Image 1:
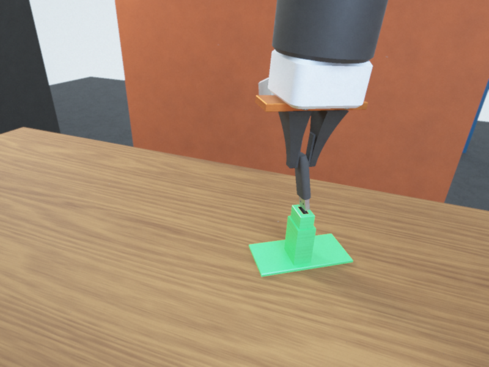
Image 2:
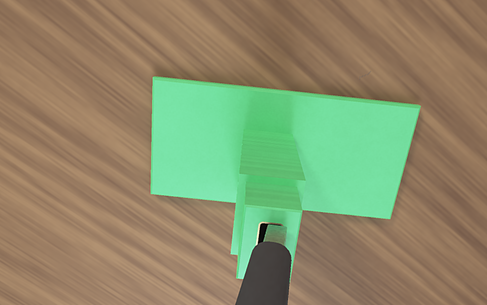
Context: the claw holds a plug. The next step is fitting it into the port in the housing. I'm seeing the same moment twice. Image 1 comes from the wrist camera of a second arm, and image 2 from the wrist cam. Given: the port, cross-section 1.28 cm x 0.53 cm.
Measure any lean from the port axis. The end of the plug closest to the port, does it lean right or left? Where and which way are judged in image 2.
It leans right.
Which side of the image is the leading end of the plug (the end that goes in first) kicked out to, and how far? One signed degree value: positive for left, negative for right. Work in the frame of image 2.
-8°
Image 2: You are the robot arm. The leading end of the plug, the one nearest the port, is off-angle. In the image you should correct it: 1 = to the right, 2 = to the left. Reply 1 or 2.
2
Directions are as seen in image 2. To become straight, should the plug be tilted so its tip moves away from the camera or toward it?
It should be tilted so its tip moves toward the camera.
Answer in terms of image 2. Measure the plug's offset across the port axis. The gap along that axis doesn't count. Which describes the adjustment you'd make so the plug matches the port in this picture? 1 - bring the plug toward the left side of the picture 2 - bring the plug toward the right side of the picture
1
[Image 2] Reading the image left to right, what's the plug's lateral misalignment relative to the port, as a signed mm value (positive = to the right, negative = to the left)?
+1.8 mm
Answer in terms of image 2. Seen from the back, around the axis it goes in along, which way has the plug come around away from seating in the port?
Counterclockwise
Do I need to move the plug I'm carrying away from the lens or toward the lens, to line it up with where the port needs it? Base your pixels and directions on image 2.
I need to move it away from the lens.
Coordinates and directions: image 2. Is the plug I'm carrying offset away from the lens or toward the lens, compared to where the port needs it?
It's offset toward the lens.
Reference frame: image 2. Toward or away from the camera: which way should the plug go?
Away from the camera
